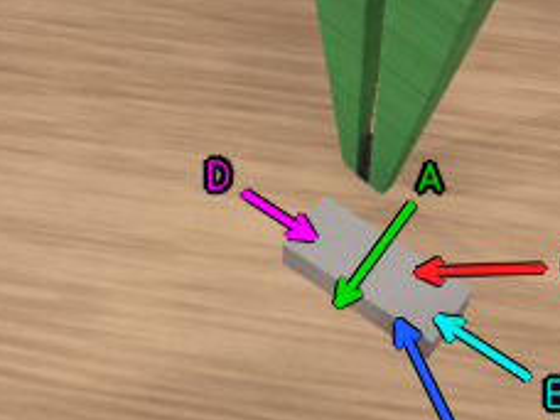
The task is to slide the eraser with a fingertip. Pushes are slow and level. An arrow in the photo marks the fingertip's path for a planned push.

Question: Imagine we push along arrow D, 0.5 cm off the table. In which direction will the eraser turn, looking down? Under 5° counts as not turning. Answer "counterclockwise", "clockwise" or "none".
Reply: none
